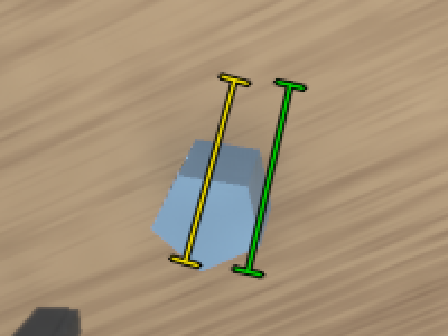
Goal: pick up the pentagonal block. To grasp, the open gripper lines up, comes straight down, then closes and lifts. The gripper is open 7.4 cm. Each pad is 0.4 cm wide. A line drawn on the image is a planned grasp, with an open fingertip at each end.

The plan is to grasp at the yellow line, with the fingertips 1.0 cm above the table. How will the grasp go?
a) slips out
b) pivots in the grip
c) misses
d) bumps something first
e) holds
e
